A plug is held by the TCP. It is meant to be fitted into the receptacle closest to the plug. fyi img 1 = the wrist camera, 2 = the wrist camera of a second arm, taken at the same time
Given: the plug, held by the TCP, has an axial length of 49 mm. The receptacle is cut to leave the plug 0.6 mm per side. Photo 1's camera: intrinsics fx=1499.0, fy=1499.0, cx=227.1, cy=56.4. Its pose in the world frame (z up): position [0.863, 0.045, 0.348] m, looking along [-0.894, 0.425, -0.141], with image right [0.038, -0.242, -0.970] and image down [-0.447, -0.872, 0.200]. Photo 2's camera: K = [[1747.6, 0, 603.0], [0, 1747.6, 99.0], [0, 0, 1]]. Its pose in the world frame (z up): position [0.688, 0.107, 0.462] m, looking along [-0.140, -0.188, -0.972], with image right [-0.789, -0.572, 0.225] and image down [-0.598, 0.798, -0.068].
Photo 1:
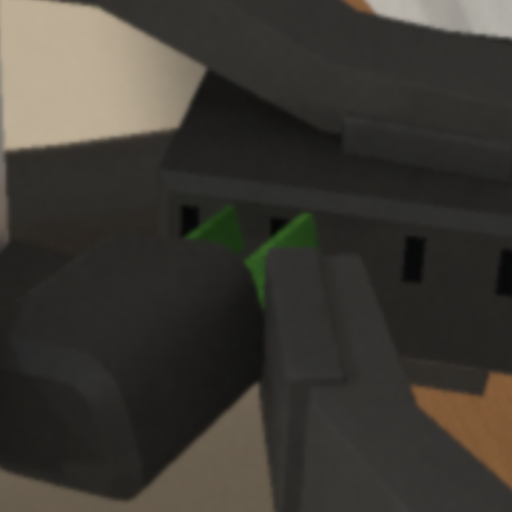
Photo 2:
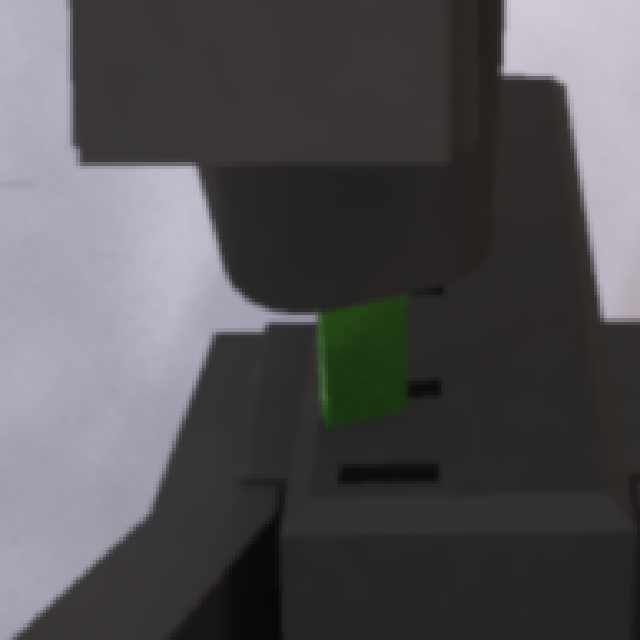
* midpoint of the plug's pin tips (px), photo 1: (274, 229)
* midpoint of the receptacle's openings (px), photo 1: (234, 234)
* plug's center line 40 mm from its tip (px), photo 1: (84, 386)
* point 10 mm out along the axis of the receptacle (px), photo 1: (219, 275)
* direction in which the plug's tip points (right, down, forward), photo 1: [0.57, -0.37, 0.74]
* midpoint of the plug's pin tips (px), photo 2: (345, 353)
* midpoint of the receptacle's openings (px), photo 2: (392, 429)
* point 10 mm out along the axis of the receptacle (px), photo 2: (391, 315)
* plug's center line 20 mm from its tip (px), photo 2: (337, 182)
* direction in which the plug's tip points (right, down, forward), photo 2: [-0.07, 0.73, 0.68]
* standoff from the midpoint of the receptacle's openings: 3 mm
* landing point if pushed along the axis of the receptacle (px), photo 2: (346, 390)
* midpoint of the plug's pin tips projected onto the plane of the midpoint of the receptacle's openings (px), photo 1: (279, 216)

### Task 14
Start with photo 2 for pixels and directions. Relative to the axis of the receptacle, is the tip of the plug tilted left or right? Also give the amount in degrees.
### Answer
right, 1°

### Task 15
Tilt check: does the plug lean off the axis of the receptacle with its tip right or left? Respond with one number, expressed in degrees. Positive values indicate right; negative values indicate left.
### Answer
+1

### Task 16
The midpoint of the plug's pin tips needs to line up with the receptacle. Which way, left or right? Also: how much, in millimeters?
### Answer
right, 4 mm

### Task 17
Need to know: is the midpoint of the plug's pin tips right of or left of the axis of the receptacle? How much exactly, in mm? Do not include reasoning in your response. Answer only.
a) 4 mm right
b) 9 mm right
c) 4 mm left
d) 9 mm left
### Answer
c

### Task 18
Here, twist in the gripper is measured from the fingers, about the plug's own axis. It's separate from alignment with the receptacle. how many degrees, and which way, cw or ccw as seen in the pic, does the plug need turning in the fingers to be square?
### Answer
18° cw

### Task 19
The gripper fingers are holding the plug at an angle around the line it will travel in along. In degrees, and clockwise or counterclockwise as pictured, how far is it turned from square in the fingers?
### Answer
18 degrees, counterclockwise

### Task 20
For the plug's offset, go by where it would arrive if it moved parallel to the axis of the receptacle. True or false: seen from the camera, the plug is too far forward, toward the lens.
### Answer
False

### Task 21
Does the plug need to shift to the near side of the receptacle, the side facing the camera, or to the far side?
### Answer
near

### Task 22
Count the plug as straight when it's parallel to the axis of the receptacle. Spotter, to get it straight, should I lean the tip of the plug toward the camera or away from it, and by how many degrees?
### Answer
Toward the camera, 23°

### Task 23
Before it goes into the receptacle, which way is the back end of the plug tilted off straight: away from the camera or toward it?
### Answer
The back end is tilted 23° toward the camera.

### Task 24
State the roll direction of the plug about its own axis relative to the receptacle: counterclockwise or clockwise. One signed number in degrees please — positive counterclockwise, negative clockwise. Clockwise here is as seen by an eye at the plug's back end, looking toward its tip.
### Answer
+17

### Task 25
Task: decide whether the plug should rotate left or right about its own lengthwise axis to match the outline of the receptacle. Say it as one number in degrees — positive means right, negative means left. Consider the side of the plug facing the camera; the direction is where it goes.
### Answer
-17
